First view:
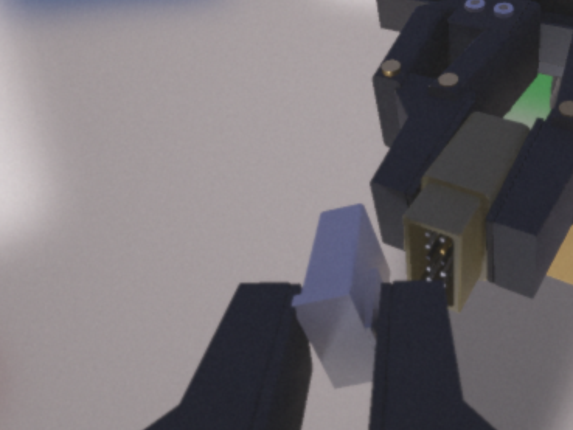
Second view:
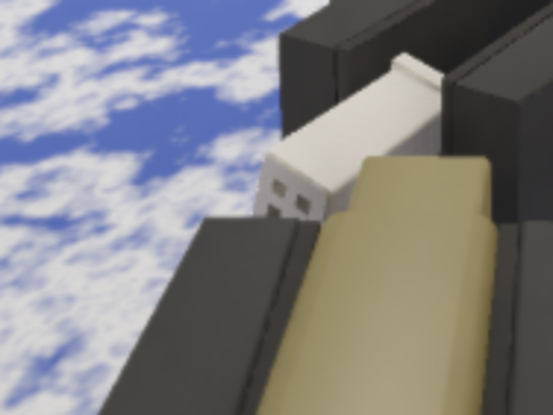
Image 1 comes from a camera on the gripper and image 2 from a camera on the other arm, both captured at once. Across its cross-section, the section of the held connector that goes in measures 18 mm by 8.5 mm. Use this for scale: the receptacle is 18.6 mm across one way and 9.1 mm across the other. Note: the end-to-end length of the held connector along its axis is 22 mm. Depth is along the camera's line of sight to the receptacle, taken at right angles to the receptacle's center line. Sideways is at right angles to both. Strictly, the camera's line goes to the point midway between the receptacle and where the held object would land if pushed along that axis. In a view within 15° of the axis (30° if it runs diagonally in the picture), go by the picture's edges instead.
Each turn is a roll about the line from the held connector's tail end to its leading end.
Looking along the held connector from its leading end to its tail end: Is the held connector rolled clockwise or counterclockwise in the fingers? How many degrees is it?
clockwise, 15 degrees

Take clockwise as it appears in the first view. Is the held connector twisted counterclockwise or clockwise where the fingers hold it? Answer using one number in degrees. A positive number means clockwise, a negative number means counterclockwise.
-15

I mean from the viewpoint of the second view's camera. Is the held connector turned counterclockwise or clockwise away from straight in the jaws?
clockwise
